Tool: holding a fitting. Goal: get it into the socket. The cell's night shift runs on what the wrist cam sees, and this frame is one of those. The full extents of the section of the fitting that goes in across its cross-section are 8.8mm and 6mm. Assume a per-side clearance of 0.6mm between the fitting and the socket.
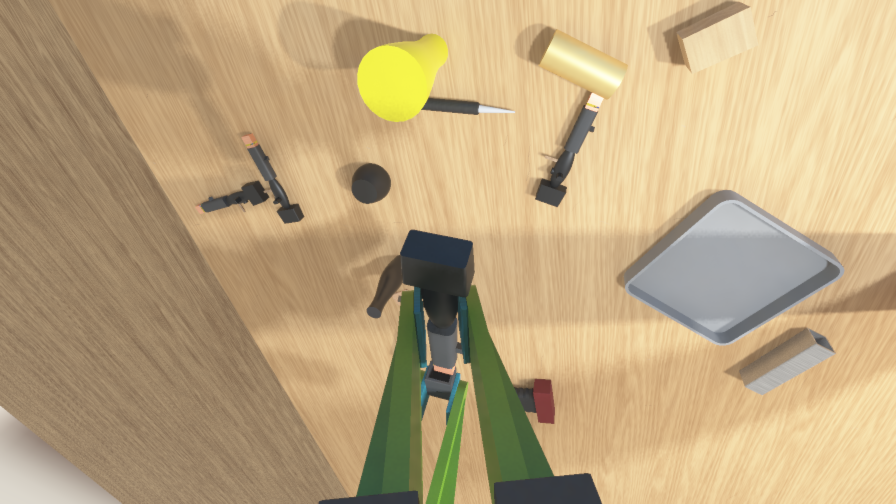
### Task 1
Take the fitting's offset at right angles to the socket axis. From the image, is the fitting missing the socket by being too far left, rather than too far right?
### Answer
No

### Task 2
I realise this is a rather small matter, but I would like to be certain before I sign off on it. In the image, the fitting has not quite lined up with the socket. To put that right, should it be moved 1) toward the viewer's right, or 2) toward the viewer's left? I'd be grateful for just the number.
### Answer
2

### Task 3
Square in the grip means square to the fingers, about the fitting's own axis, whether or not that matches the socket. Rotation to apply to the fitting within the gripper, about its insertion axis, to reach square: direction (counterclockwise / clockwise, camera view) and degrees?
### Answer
counterclockwise, 20°

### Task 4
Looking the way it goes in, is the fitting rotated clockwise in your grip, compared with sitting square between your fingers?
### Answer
Yes

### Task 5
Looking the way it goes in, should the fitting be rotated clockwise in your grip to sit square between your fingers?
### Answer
No
